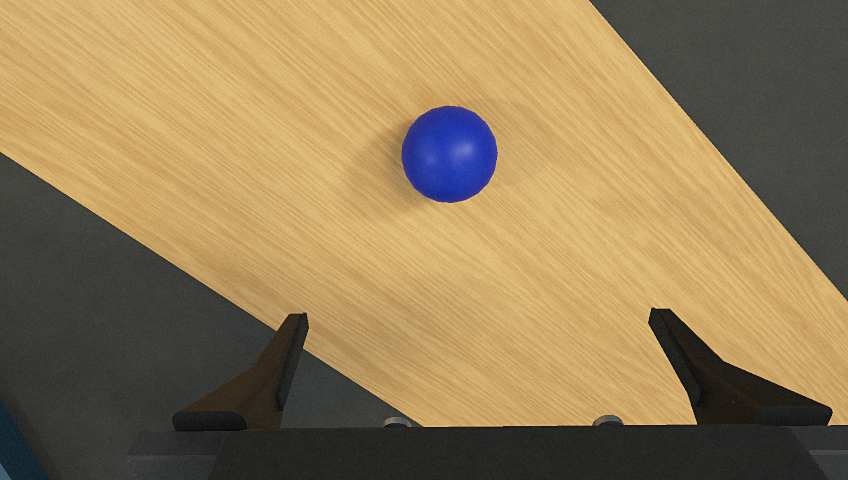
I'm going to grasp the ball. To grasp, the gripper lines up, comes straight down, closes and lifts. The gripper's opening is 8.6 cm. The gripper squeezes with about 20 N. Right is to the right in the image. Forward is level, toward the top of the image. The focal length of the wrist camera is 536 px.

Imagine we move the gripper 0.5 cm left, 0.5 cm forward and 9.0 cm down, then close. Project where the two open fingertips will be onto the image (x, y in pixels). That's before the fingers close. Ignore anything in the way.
(339, 168) and (557, 163)

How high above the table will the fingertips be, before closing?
2.1 cm

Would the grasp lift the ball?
Yes.

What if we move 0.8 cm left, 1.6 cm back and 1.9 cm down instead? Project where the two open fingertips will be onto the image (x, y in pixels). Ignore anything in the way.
(299, 320) and (587, 316)

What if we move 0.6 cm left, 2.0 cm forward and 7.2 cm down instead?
(327, 146) and (572, 141)
